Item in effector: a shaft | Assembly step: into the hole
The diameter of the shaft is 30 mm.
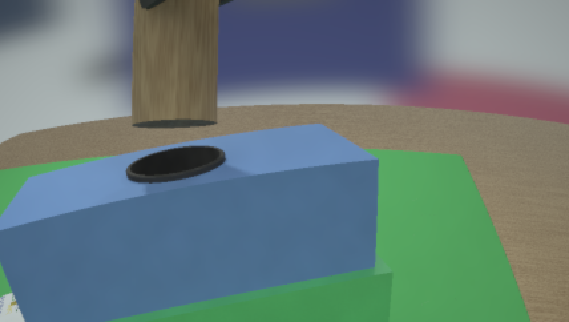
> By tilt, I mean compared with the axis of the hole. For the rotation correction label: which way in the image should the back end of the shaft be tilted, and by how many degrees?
Left, 8.7°

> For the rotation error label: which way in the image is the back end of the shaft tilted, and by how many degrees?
Right, 8.7°

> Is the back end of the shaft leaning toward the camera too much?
No

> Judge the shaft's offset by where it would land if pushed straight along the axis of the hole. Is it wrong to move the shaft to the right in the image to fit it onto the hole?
Yes

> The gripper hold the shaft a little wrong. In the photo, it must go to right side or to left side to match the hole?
Left side

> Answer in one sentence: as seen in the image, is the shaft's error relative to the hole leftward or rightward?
Its error is rightward.
